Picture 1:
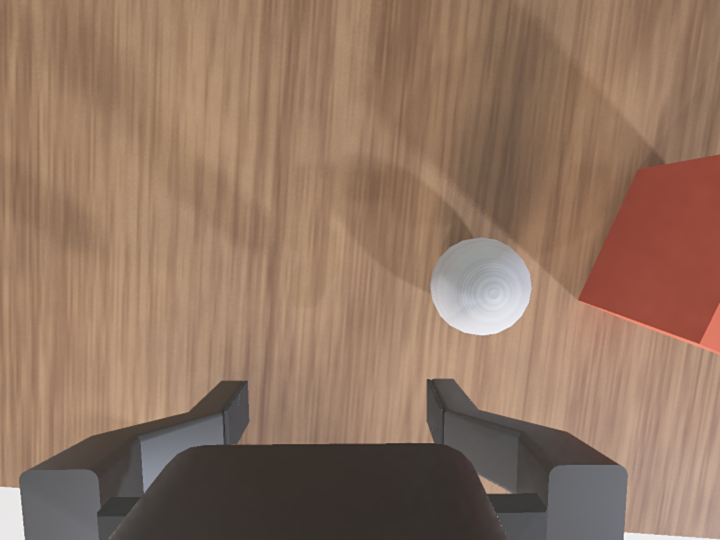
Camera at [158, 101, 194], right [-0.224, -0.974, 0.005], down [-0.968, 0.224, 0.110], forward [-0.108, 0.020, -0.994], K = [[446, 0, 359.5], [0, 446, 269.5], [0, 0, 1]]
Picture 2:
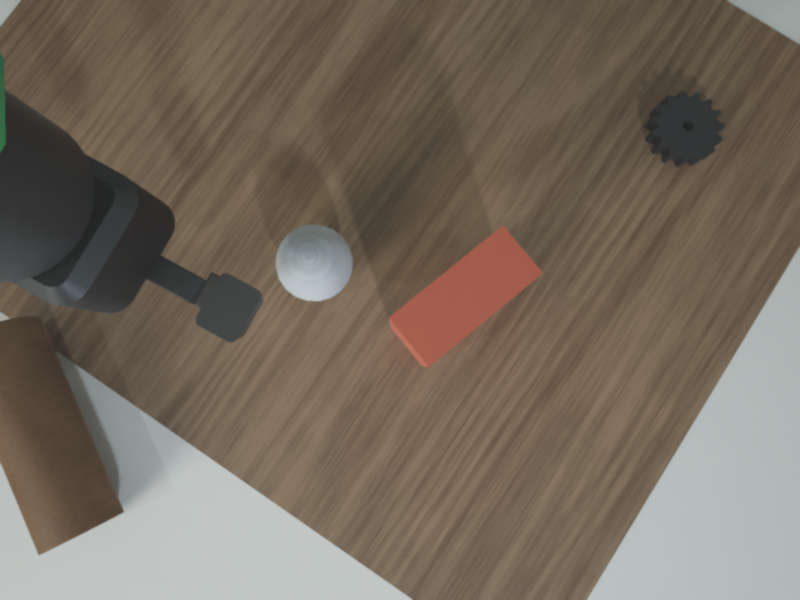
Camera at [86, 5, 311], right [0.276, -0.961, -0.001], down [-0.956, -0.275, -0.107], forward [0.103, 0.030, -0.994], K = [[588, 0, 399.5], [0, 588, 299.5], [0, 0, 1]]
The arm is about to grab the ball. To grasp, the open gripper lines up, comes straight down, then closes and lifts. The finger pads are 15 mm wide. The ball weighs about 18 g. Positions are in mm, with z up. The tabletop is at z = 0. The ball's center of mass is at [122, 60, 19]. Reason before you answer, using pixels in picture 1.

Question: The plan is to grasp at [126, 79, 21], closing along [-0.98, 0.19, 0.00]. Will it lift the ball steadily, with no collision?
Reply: Open fingertips: [430, 209] and [433, 363]
Their height above the table: 21 mm
Way in: clear.
The fingers overlap it by 14 mm from their tips.
They meet a corner or a slope.
That's too steep for friction to hold.
Answer: No.
